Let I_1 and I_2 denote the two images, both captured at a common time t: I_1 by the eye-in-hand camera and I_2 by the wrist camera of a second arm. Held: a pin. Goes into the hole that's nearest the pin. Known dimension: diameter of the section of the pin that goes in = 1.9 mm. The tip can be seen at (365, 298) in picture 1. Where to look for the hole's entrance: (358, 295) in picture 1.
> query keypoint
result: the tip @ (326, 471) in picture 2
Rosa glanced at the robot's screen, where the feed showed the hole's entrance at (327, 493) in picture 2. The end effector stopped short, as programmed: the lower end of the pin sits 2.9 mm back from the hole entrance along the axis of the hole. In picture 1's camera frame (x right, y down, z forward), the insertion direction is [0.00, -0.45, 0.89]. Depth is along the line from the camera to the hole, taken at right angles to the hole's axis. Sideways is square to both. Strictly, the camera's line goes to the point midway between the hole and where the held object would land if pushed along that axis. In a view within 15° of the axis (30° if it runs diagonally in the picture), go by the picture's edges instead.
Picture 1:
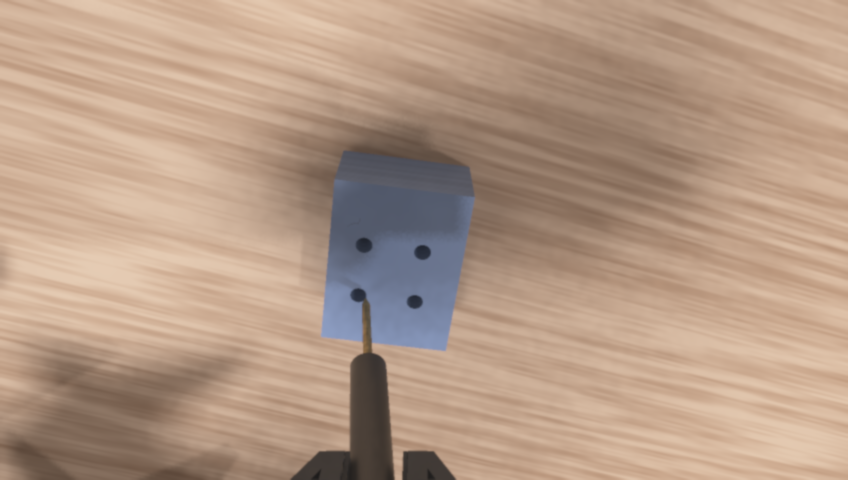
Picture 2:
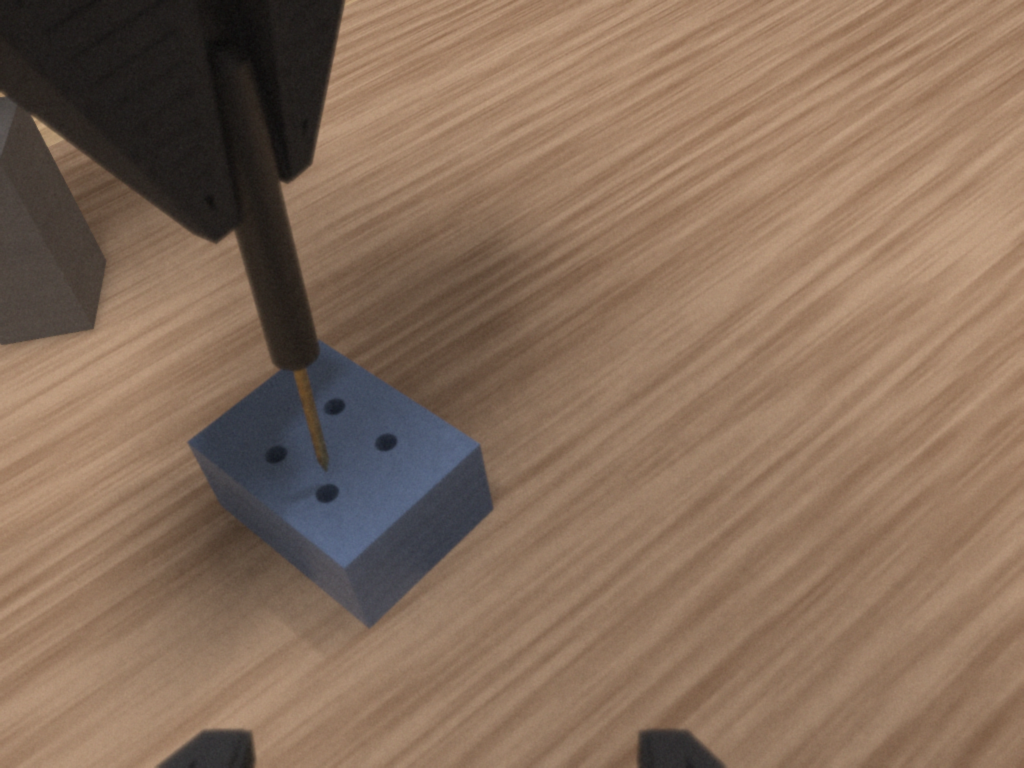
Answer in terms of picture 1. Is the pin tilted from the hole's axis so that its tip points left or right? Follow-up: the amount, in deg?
left, 5°
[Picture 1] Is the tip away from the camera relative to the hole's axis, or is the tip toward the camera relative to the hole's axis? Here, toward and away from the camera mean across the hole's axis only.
toward
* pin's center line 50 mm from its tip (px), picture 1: (371, 464)
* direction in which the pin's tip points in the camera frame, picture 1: [-0.09, -0.45, 0.89]
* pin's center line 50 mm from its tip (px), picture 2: (256, 206)
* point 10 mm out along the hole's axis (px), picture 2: (311, 454)
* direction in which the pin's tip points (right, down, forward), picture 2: [0.05, 0.72, 0.69]
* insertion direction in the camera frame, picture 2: [0.11, 0.67, 0.74]
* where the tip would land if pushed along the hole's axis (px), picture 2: (330, 482)
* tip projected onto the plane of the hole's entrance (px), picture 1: (366, 291)
